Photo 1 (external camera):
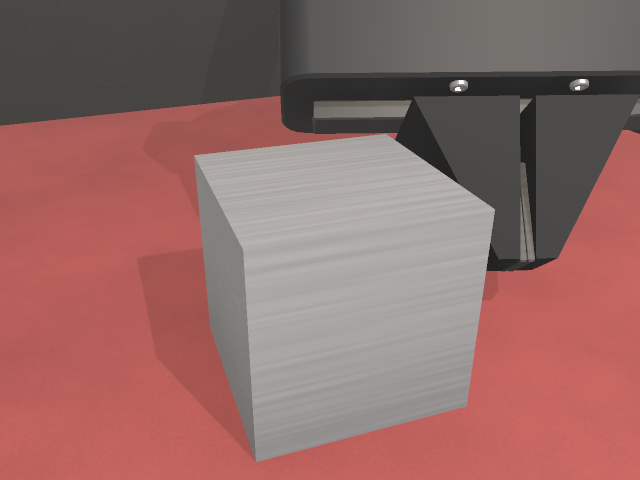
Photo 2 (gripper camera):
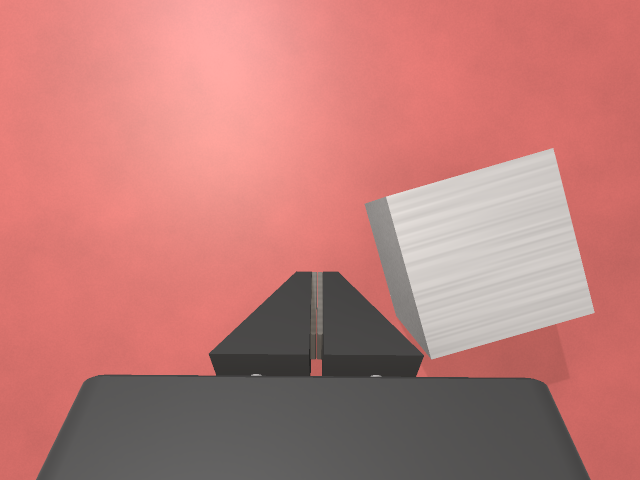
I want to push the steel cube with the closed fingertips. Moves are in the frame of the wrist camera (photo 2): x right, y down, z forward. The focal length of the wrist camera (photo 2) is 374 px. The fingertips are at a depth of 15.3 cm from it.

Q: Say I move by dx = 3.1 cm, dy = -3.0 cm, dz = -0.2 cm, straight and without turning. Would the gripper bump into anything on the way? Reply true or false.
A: true

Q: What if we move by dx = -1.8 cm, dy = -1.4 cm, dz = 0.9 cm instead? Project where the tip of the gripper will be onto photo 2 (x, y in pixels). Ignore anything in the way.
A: [275, 251]
